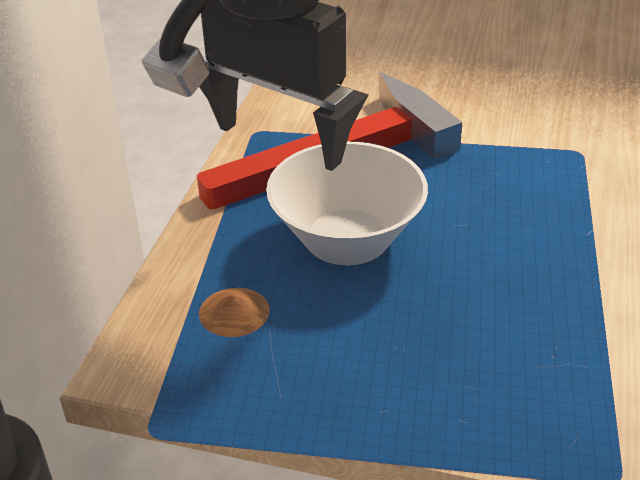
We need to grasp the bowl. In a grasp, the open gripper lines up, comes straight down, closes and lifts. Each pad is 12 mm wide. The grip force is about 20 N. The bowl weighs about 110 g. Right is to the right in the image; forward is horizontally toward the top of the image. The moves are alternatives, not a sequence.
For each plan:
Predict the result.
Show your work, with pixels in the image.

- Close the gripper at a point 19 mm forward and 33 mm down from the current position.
Open fingertips: (235, 149) and (330, 186)
Their height above the table: 57 mm
Way in: clear.
Between the pads: nothing. They close 6 mm short of it.
Answer: The fingers miss it, and close on air.

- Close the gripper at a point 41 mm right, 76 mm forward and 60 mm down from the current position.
Open fingertips: (289, 137) and (379, 170)
Their height above the table: 30 mm
Way in: a finger hits the bowl at (386, 150).
Answer: A finger hits the bowl on the way in.
